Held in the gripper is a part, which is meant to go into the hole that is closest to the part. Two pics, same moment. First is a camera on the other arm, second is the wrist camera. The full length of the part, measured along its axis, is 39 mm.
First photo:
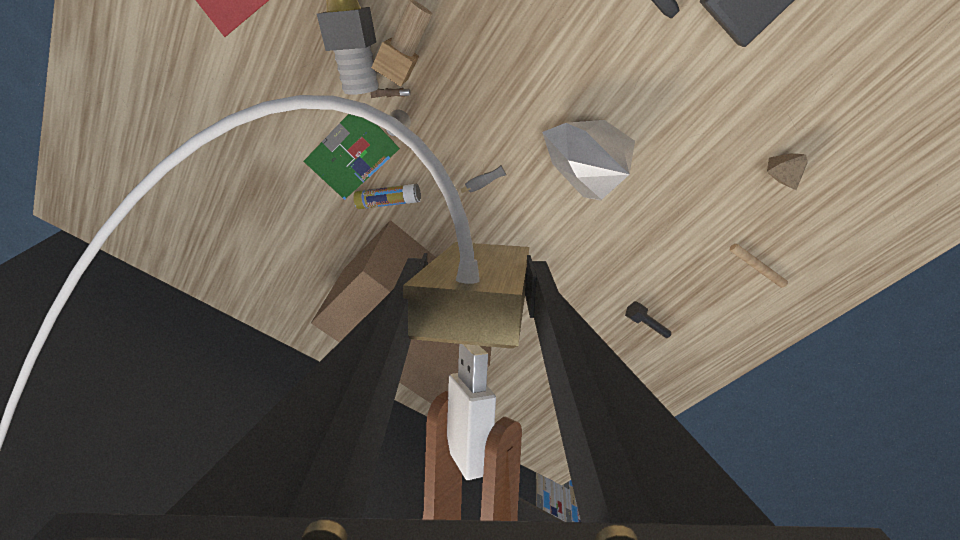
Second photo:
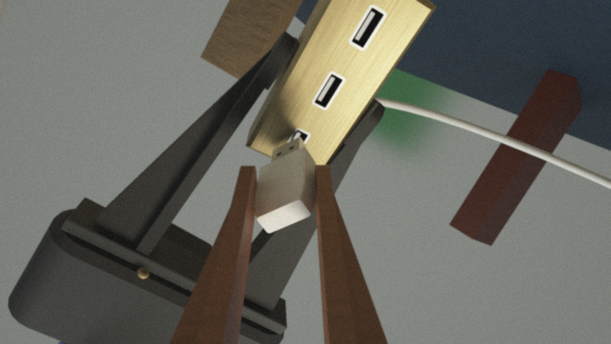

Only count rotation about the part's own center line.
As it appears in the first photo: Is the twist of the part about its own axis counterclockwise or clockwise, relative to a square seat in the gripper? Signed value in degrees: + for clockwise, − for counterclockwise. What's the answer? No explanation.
29
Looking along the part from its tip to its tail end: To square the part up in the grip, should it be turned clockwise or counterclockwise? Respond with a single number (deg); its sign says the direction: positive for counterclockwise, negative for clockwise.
29
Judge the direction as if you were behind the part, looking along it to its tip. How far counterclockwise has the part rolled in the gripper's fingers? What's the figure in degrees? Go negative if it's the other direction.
29
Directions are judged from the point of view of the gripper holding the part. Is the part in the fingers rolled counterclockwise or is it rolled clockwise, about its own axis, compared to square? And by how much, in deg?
29° counterclockwise
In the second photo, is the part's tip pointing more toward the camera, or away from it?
Away
